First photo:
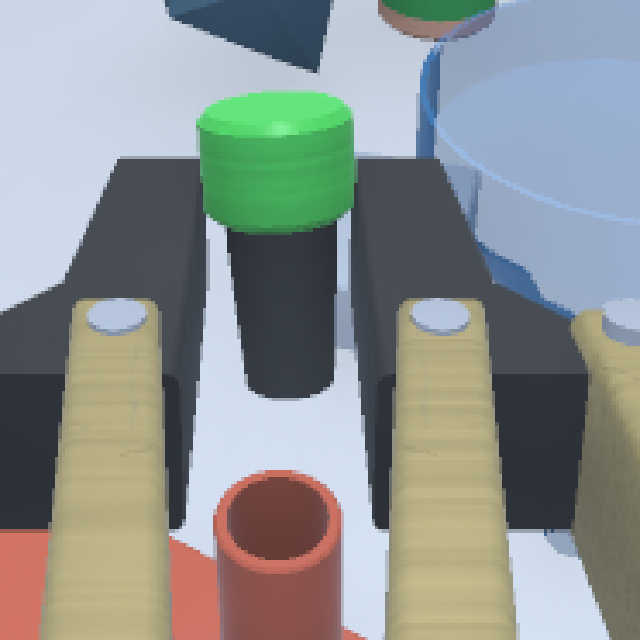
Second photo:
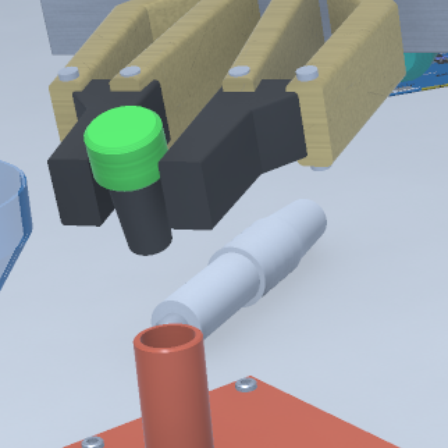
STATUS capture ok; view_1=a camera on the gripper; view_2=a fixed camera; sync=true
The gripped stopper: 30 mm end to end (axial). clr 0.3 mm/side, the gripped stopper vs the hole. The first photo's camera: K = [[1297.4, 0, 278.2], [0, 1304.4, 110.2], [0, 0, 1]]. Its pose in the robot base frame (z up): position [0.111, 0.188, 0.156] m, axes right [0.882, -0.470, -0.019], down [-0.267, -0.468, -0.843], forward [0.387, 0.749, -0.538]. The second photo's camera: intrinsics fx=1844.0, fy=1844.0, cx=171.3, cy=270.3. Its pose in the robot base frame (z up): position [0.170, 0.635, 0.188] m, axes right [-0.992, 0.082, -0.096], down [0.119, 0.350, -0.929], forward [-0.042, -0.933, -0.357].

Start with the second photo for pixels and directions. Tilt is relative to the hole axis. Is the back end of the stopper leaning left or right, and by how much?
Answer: Left, 6°
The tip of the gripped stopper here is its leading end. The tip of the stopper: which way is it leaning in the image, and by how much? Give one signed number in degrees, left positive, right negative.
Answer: -6°
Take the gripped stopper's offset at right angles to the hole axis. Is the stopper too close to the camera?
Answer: No.
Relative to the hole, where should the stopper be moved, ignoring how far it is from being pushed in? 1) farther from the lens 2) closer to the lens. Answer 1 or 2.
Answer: 2
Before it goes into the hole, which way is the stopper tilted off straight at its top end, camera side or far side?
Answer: Camera side
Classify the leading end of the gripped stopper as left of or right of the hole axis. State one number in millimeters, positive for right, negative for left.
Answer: -1.5
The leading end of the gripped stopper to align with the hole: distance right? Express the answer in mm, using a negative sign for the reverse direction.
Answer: 1.5
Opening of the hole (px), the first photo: (277, 517)
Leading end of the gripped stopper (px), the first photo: (290, 379)
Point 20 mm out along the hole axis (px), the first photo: (274, 389)
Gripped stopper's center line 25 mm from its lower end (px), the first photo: (276, 150)
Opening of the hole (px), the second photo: (167, 336)
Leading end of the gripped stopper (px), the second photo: (150, 241)
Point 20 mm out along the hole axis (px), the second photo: (158, 248)
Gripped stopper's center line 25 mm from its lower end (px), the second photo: (126, 144)
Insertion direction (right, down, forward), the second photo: [0.10, 0.93, 0.36]
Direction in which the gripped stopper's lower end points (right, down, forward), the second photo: [0.18, 0.76, 0.63]
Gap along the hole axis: 21.4 mm
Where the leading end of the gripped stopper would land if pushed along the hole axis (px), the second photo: (160, 336)
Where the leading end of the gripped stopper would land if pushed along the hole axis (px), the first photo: (292, 517)
